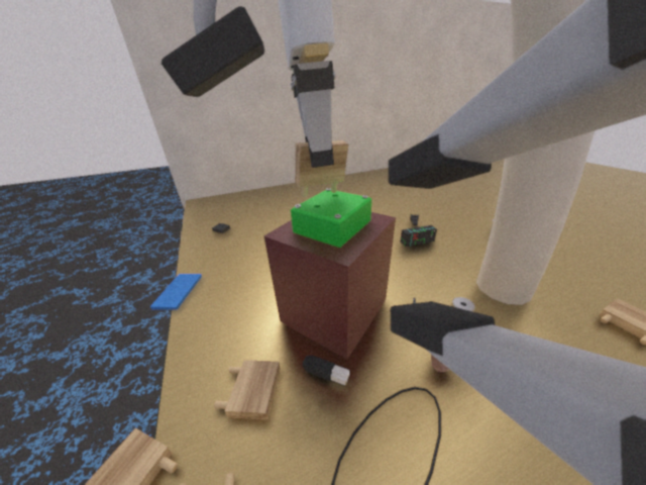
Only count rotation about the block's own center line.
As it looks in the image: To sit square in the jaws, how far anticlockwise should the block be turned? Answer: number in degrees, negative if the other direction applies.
-18
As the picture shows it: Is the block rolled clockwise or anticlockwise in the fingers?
Anticlockwise
